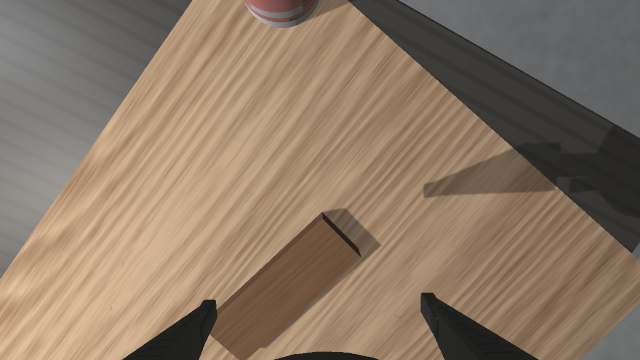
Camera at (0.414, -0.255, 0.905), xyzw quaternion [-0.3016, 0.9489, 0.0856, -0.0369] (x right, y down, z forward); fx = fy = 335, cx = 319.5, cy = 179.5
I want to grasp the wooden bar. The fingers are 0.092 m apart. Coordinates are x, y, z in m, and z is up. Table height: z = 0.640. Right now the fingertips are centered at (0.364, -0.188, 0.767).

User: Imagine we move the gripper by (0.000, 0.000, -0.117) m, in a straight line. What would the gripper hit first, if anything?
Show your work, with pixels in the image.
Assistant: Path of the gripper's tip: (319, 305) to (316, 224)
Height above the table: 0.127 m to 0.010 m
Nothing is in the way.
Answer: Nothing

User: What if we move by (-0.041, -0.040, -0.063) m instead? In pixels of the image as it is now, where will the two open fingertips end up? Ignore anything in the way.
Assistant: (335, 238) and (479, 234)

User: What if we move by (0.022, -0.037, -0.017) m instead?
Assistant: (229, 207) and (421, 201)

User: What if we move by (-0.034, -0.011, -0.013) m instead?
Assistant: (294, 312) and (478, 306)

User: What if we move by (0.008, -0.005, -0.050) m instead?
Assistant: (234, 247) and (389, 242)

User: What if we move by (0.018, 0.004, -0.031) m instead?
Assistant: (200, 264) and (371, 259)

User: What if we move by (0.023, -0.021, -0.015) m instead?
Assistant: (208, 233) and (400, 227)
